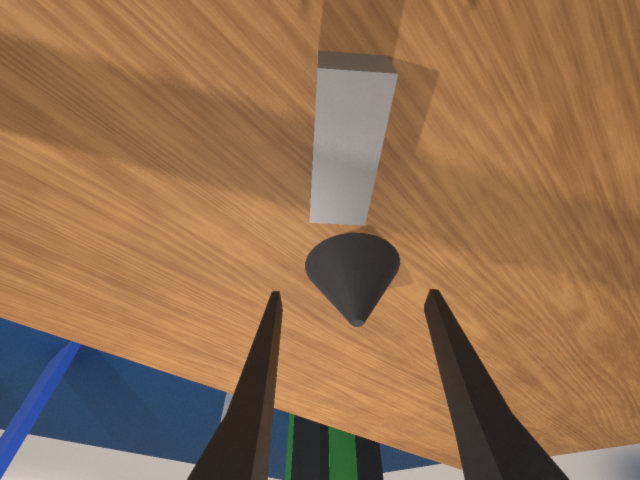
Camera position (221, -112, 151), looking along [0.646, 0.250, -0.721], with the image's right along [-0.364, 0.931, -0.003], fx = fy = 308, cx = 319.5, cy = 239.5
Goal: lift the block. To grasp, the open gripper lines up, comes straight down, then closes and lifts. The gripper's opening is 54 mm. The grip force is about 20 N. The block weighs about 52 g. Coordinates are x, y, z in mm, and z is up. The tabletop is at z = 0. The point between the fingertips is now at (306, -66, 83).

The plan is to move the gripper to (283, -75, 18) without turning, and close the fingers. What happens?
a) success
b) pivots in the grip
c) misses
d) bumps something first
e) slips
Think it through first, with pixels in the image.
Open fingertips: (289, 154) and (404, 151)
Their height above the table: 18 mm
Way in: clear.
The fingers overlap it by 8 mm from their tips.
Width at the pads: 30 mm
Once gripped, the pads press on it about 5° from head-on.
Weight: about 52 g
Center of mass: (344, 148), 1 mm horizontally from the middle of where it's gripped
The pads can hold that.
Answer: a

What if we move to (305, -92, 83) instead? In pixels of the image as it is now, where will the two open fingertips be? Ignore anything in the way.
(209, 282) and (363, 280)

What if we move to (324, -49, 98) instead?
(306, 366) and (446, 365)
